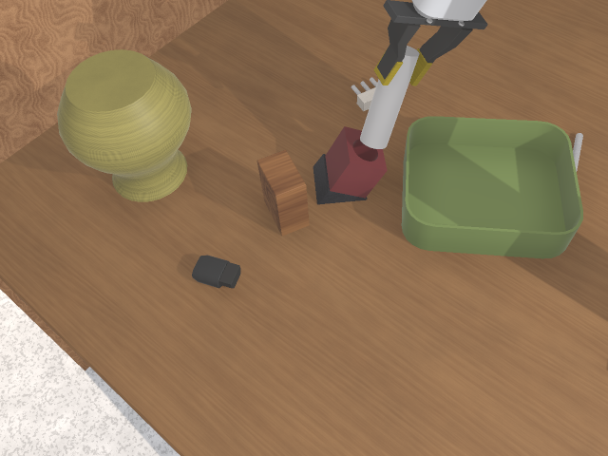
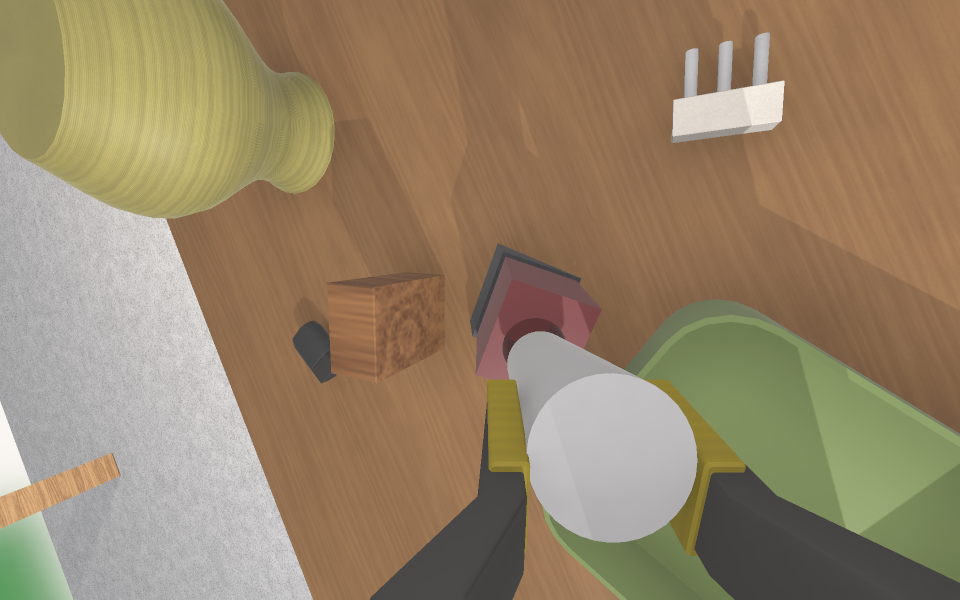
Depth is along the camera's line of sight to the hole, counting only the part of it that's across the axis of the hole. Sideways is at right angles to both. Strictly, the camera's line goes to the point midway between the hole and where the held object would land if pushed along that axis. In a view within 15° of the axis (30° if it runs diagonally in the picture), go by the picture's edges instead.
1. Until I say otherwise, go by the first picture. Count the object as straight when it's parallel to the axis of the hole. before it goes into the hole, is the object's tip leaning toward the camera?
yes
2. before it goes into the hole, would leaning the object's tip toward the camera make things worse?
yes
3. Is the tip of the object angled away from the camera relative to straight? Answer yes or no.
no
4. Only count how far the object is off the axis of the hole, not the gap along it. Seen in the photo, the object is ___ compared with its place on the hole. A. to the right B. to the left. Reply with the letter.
A
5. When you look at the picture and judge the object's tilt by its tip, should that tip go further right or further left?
The tip should go further left.
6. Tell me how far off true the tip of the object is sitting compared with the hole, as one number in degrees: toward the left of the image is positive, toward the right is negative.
-16°
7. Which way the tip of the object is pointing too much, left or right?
It points too much to the right.
